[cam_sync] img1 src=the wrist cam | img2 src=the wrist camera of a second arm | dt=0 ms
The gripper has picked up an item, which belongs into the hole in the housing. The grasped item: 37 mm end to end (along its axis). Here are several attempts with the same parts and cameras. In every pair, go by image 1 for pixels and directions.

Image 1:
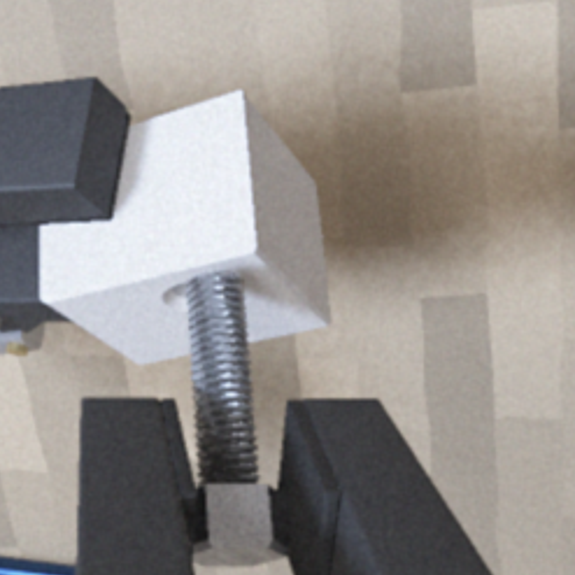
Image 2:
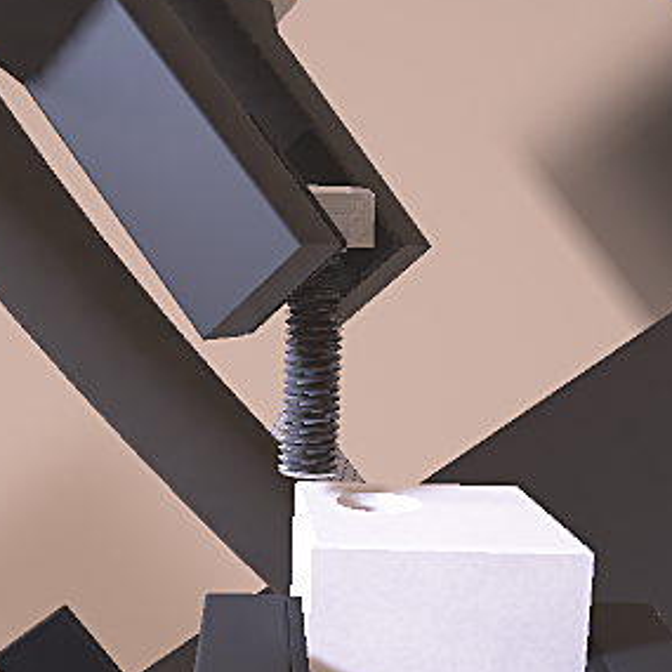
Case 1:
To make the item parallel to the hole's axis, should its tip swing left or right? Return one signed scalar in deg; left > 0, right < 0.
0.0
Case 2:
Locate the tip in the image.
(214, 281)
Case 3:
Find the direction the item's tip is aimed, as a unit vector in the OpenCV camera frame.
[0.01, -0.90, 0.43]
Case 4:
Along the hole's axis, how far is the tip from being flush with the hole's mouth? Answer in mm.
2 mm

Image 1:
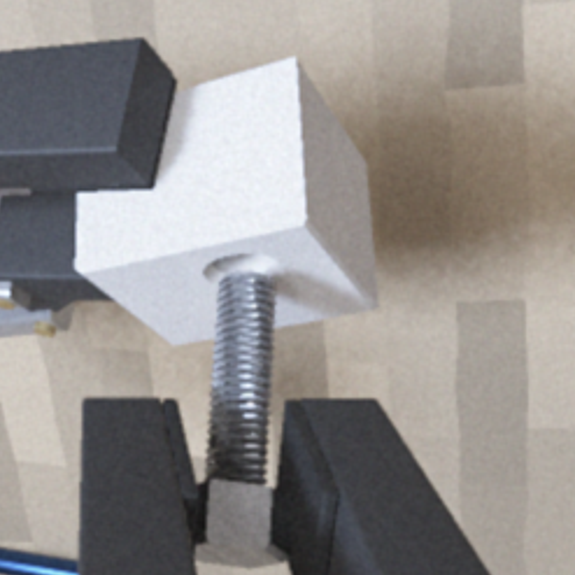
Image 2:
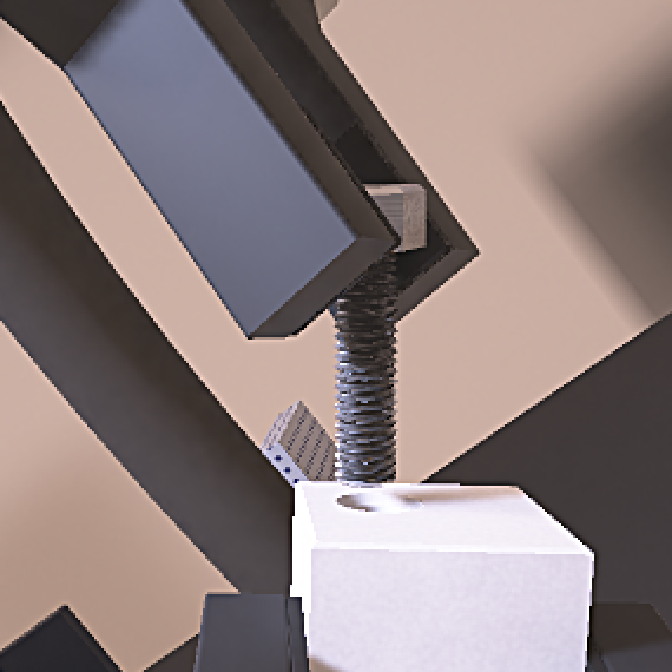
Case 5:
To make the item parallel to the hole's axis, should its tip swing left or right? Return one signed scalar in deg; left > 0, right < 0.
5.1
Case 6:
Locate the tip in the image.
(247, 283)
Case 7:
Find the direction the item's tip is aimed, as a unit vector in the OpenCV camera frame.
[0.14, -0.89, 0.42]
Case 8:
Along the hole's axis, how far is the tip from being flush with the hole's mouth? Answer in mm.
3 mm

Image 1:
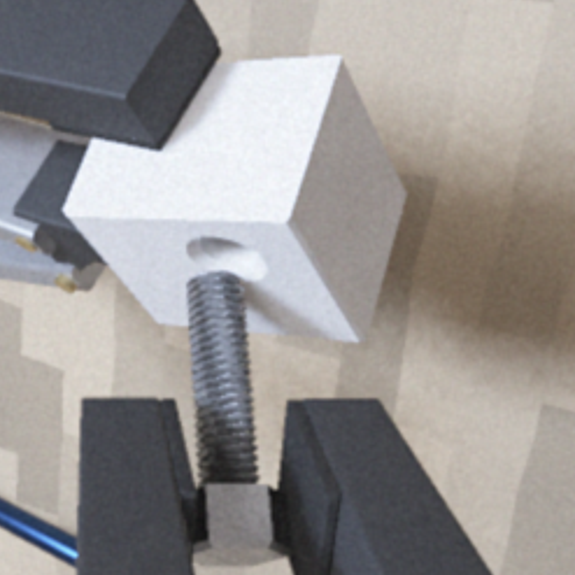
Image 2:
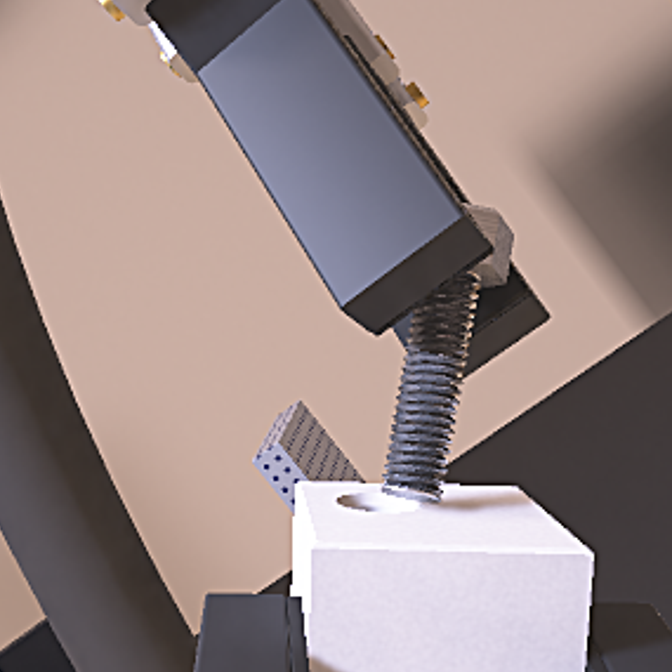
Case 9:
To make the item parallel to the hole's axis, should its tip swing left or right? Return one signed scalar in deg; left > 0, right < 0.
-20.6
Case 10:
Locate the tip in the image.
(214, 281)
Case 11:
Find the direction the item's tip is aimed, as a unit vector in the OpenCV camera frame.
[0.01, -0.90, 0.43]
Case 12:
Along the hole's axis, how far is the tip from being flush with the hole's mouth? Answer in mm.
1 mm
